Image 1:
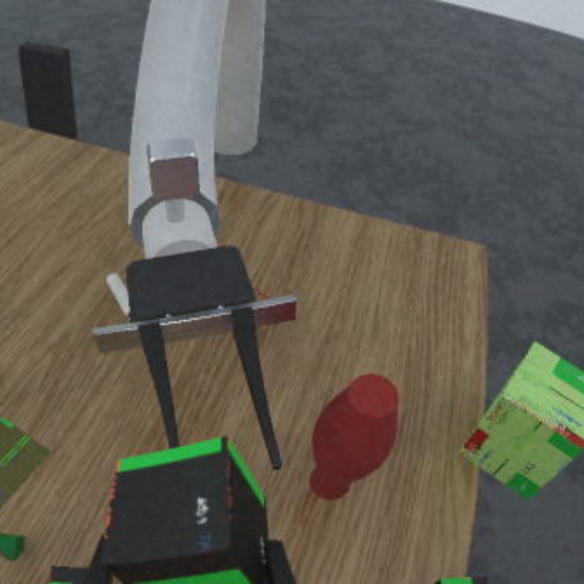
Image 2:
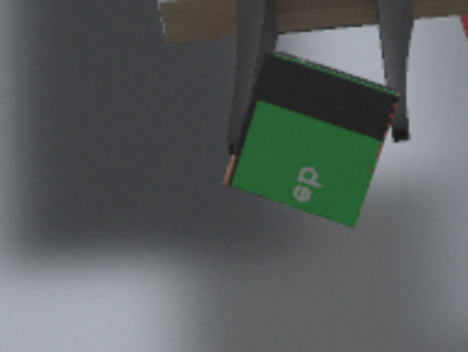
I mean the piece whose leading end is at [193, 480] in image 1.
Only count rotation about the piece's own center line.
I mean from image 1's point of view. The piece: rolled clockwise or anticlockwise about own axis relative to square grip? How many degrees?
23.7 deg anticlockwise
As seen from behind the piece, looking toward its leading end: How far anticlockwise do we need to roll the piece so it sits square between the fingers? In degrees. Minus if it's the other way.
-23.7
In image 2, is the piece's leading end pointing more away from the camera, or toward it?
Toward
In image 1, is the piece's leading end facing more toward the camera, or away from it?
Away
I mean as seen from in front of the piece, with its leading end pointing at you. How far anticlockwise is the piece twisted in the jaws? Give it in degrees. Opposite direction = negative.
-23.7
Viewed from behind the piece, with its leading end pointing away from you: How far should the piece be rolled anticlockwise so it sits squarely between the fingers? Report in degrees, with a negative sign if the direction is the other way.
-23.7
